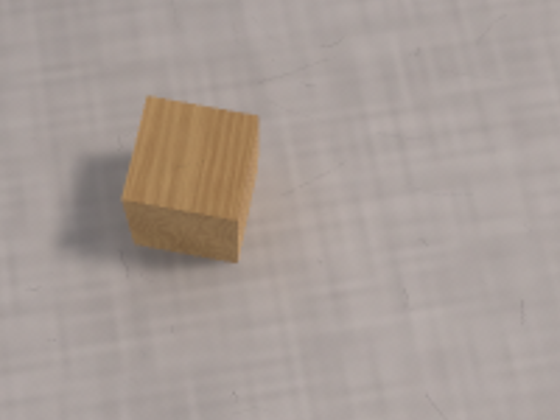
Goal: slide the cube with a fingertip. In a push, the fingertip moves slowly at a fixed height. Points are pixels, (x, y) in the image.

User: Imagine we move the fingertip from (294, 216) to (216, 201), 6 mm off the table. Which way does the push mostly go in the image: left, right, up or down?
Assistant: left

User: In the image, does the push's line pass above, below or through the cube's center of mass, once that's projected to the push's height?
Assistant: Through it

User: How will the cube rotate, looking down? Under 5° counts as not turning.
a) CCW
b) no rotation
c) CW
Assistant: b
